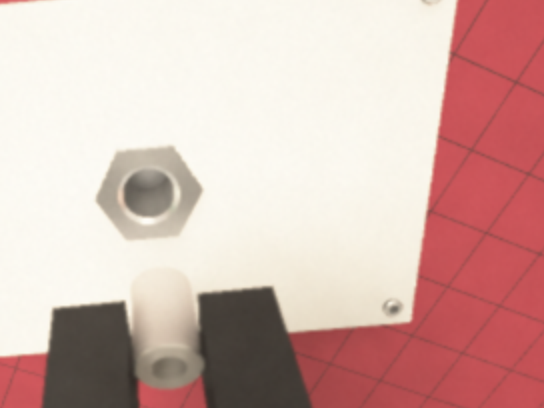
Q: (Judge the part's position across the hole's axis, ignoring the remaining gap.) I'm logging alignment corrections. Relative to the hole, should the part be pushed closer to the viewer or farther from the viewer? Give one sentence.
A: It should be pushed closer to the viewer.
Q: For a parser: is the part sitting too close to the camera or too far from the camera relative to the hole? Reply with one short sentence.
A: It is too far from the camera.
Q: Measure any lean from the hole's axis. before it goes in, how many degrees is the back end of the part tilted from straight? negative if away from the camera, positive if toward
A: -14°
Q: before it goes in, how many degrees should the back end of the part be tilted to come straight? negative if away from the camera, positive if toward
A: +14°
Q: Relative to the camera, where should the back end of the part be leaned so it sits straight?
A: Toward the camera
